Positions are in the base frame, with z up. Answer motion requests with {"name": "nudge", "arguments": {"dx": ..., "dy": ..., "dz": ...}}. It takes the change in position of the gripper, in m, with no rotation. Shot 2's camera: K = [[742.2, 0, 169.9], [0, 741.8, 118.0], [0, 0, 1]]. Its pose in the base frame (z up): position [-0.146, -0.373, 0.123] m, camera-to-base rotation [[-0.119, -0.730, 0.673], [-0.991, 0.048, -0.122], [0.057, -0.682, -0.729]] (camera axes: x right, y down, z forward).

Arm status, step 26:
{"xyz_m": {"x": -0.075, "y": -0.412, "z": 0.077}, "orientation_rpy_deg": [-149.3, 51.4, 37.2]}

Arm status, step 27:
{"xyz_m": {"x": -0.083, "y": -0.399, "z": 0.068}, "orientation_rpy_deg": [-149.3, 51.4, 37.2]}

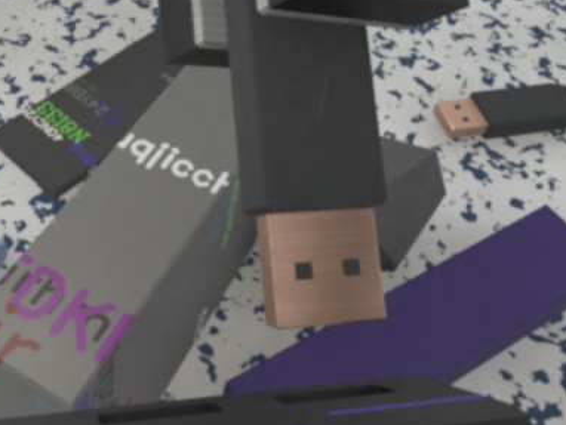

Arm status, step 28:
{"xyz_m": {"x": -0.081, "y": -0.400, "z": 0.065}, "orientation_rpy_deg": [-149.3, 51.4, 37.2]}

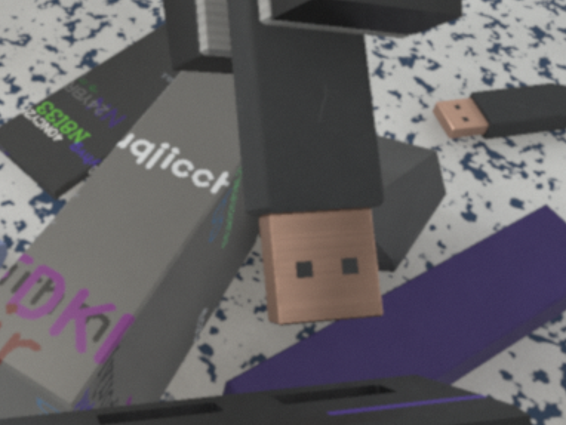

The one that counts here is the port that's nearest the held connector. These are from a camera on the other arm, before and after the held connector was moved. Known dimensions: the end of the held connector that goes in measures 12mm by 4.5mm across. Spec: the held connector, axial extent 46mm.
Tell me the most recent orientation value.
[-149.3, 51.4, 37.2]
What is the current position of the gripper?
{"x": -0.081, "y": -0.400, "z": 0.065}
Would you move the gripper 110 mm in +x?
{"name": "nudge", "arguments": {"dx": 0.110, "dy": 0.000, "dz": 0.000}}
